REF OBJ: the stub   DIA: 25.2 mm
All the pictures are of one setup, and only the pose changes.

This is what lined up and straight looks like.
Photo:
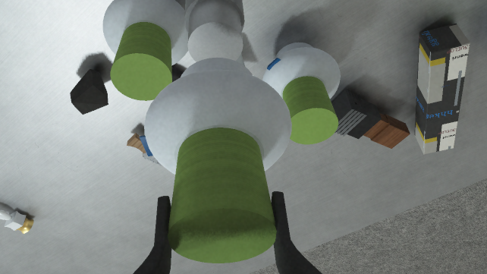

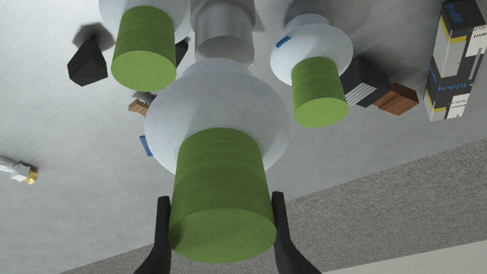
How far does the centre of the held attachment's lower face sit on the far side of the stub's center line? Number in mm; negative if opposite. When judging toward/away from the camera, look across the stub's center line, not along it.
2.2
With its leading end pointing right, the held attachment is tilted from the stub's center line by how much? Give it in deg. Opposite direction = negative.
-0.4
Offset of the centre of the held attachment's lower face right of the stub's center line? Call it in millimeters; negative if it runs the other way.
-3.6
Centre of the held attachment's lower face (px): [217, 88]
